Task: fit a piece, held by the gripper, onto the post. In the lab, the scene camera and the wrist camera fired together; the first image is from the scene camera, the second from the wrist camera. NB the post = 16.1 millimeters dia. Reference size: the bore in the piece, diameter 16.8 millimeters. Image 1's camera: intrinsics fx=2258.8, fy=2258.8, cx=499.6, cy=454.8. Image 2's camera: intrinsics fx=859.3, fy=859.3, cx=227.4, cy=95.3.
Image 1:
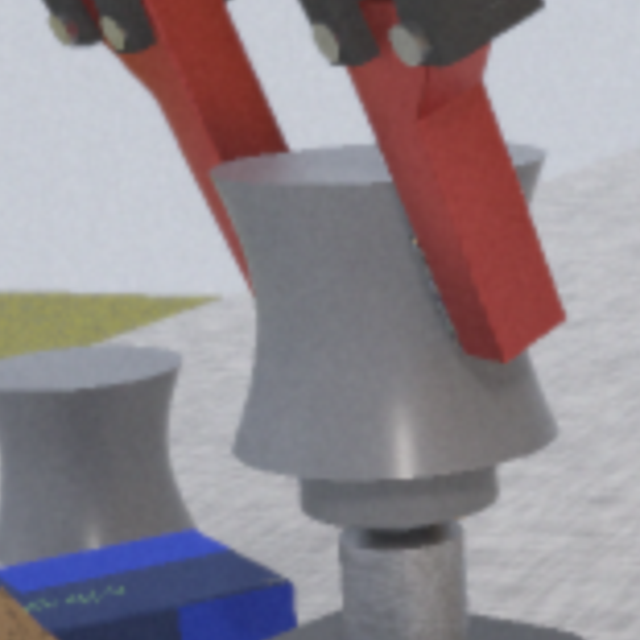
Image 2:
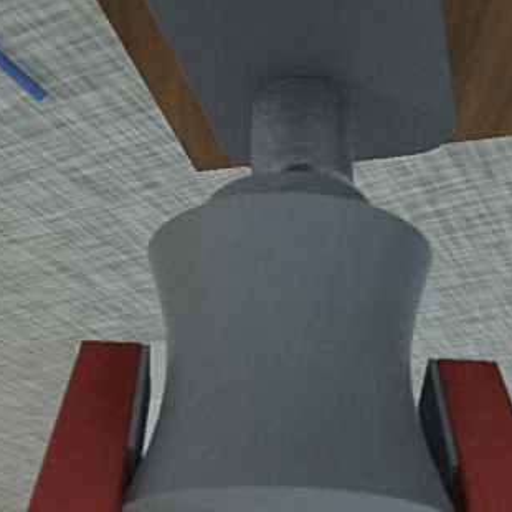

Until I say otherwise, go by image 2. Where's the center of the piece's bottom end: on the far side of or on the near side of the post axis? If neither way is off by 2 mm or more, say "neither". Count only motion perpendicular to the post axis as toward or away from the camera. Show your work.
Image 2: leading end at (288, 213), post at (302, 202)
Image 1: leading end at (400, 501), post at (399, 517)
Let g be the gap along the axis, d the offset away from image 2's camera, and s the offset to the right in image 2
s ≈ -2.1 mm
In image 2 it looks 1.7 mm out along the axis: 0.87 g + 0.5 d = 1.7
In image 1 it looks 0.2 mm across the axis (right is positive): 0.79 d - 0.61 s = 0.2
Solving: g = 2.7 mm, d = -1.4 mm
So: neither
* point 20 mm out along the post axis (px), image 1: (389, 363)
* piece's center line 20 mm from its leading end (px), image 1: (390, 345)
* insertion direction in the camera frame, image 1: [0.05, 0.97, 0.25]
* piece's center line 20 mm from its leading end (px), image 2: (287, 343)
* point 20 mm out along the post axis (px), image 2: (303, 328)
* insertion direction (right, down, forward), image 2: [0.04, -0.80, 0.60]
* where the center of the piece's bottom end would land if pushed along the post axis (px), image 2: (288, 197)
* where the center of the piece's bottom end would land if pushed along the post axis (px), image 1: (401, 522)
